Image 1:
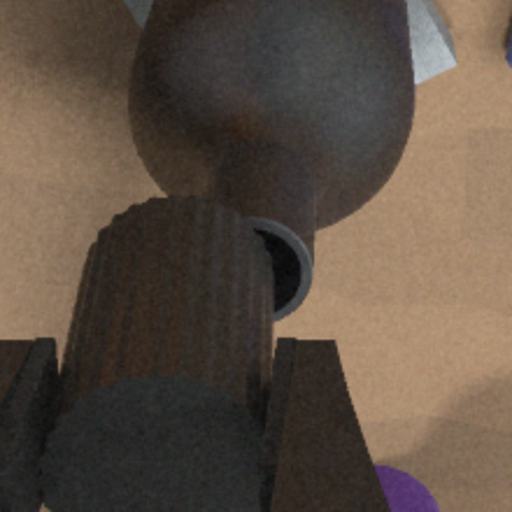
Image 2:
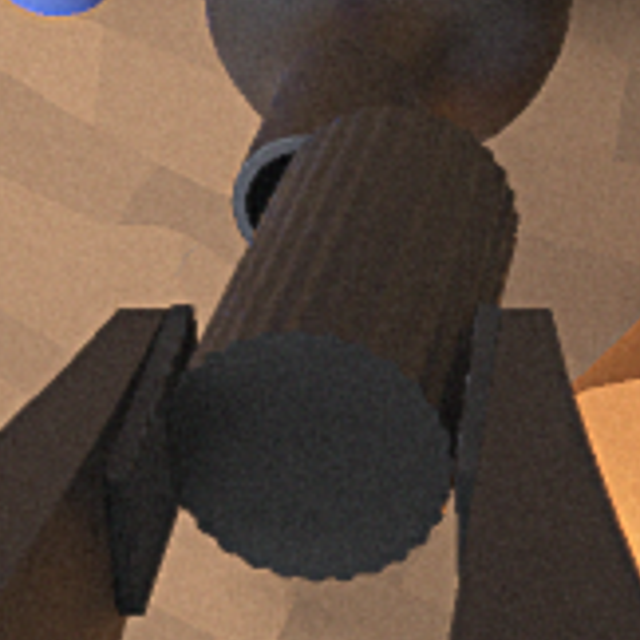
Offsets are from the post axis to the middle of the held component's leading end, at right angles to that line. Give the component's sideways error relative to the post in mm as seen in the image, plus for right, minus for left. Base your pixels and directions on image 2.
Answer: +7.2 mm
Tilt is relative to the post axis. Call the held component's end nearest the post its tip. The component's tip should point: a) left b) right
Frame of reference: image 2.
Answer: a
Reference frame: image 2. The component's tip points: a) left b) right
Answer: b
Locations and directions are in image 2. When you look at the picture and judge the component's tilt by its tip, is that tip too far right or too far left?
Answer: The tip is too far right.
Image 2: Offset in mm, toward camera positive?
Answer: 2.4 mm
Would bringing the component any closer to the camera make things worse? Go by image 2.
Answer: Yes
